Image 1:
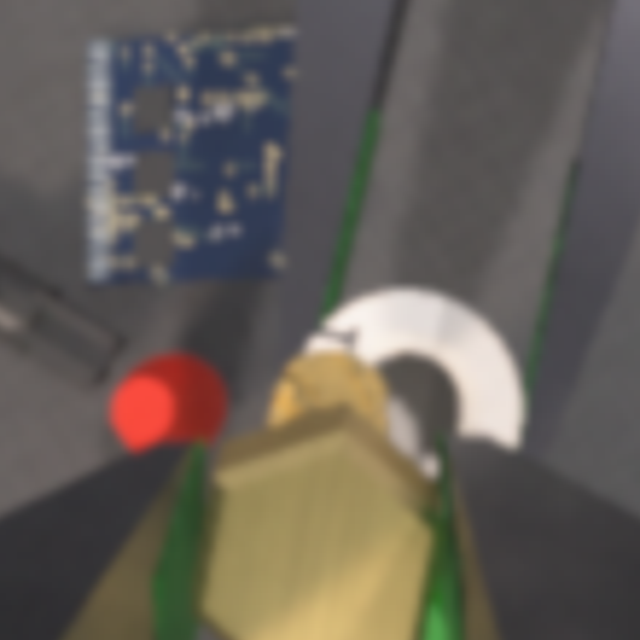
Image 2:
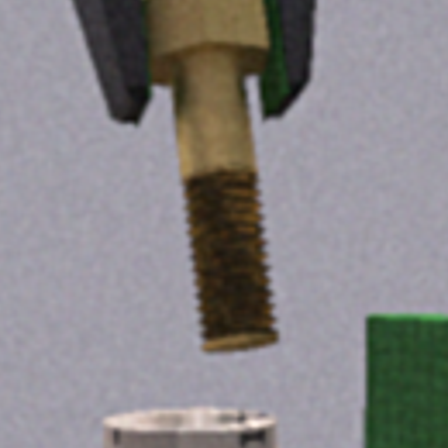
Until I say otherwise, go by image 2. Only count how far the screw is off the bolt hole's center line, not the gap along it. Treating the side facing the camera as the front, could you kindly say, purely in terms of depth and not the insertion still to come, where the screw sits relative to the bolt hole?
Behind it
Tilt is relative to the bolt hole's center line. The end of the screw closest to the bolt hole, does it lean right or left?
It leans right.
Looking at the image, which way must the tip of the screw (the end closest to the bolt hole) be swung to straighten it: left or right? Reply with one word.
left
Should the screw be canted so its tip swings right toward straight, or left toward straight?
Left
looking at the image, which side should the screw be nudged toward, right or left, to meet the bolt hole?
left
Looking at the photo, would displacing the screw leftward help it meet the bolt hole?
Yes
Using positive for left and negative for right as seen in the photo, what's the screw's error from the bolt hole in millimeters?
-7 mm
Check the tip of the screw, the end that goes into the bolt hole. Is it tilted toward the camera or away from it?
Toward the camera
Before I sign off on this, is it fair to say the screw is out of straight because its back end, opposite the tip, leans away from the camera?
Yes
